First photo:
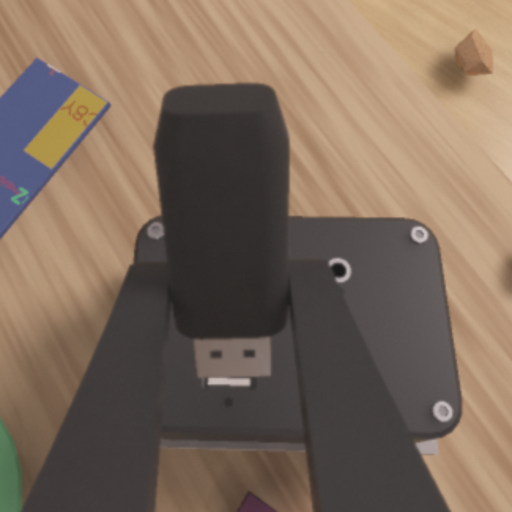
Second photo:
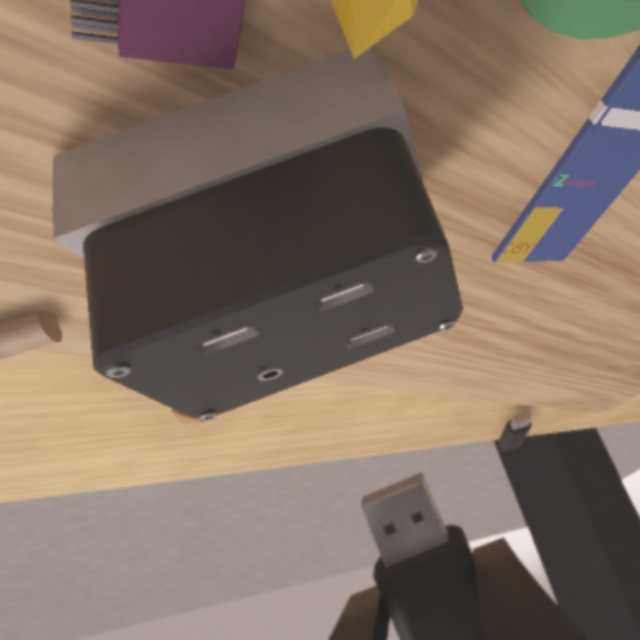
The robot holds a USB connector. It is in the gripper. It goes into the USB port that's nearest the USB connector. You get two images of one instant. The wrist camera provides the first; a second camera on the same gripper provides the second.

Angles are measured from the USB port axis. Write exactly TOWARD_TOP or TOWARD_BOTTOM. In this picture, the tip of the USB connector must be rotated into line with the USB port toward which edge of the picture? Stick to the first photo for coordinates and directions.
TOWARD_TOP

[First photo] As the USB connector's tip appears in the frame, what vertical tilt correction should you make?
Tip tilted up

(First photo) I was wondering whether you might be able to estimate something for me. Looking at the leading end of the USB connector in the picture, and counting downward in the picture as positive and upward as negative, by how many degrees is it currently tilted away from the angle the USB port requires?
+30.3°

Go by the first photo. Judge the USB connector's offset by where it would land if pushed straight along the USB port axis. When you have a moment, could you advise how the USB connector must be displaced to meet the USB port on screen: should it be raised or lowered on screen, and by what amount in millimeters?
Raised, 4.1 mm

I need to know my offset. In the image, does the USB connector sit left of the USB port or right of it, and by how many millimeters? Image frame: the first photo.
Right of it, 1.4 mm
